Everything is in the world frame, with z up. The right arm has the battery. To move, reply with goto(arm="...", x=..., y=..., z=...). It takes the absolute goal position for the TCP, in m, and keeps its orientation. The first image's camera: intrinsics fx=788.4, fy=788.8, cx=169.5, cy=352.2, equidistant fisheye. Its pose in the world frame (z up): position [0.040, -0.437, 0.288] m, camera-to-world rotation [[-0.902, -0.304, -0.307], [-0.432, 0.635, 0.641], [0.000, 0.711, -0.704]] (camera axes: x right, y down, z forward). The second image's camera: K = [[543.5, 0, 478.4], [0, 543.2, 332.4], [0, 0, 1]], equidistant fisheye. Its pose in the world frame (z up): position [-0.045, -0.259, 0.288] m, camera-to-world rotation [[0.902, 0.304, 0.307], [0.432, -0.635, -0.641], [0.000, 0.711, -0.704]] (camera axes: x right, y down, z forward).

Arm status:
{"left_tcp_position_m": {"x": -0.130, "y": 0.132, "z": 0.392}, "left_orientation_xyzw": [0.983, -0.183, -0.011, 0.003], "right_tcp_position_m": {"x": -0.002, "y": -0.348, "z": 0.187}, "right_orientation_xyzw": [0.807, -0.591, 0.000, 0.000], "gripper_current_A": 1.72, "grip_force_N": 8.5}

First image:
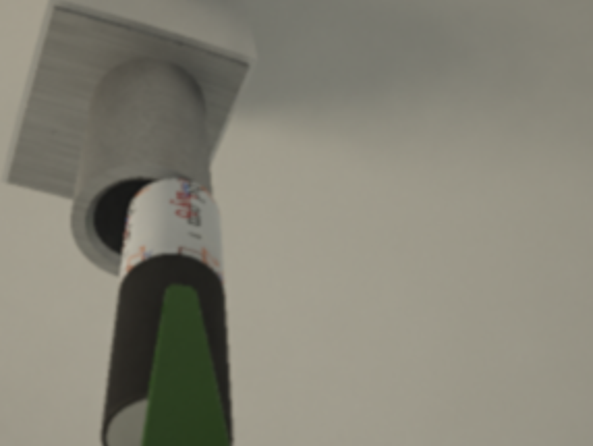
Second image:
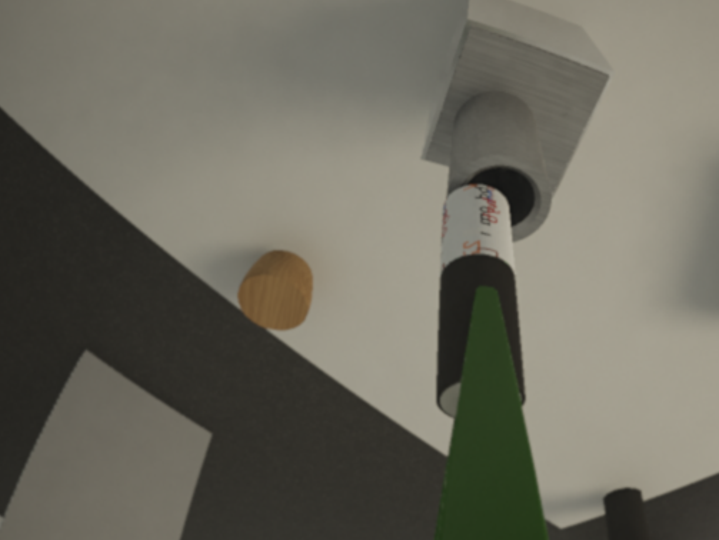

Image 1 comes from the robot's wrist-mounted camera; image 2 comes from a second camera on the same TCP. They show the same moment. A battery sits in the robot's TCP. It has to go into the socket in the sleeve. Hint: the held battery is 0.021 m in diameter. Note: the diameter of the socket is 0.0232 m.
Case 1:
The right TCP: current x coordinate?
-0.002 m
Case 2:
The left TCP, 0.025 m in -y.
goto(arm="left", x=-0.130, y=0.107, z=0.392)
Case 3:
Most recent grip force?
8.5 N
